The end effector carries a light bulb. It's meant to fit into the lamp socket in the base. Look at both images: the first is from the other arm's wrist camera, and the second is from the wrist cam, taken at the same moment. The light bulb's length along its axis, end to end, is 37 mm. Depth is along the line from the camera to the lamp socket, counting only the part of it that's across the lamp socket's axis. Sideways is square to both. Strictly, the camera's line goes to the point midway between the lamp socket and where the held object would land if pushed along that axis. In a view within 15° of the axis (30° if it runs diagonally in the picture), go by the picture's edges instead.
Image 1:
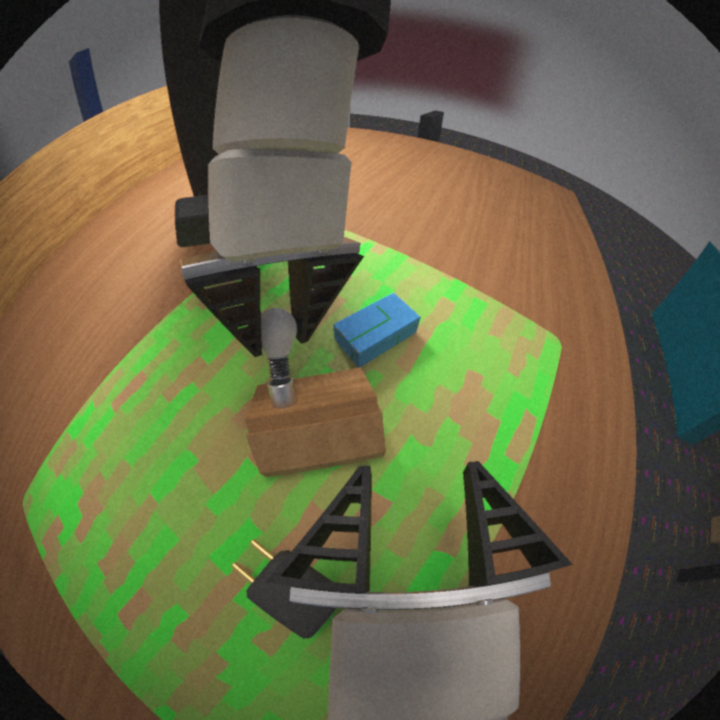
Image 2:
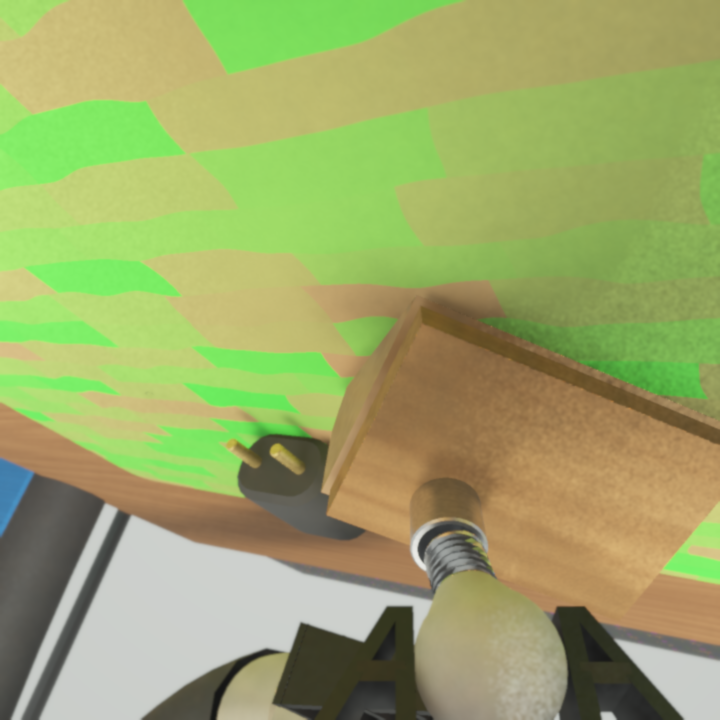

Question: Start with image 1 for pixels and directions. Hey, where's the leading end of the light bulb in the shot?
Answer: (280, 376)
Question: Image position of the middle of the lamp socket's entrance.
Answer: (280, 381)
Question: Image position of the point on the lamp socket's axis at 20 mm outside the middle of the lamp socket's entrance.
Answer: (272, 346)
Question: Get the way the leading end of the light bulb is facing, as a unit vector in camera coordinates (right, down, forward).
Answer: [0.04, 0.98, 0.20]
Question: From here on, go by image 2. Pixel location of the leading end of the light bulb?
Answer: (454, 554)
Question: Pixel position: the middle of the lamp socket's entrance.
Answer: (449, 549)
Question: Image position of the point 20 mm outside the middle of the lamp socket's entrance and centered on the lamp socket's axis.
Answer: (457, 632)
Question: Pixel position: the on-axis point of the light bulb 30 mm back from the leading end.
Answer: (495, 684)
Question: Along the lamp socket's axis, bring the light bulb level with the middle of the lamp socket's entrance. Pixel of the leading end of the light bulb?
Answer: (453, 546)
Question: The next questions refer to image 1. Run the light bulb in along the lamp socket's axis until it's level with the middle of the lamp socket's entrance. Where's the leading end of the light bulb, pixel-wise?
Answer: (280, 380)
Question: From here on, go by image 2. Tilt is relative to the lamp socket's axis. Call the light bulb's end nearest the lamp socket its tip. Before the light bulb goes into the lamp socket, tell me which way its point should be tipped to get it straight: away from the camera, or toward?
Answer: Toward
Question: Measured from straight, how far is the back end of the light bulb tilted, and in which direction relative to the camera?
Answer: 3°, toward the camera
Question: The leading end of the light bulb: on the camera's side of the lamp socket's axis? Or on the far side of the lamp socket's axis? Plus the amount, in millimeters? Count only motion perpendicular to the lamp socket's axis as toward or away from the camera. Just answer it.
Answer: camera's side, 0.7 mm
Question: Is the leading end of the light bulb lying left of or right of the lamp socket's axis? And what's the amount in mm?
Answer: right, 0.9 mm
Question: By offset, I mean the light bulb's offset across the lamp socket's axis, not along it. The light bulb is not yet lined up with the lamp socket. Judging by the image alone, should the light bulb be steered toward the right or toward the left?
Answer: Toward the left
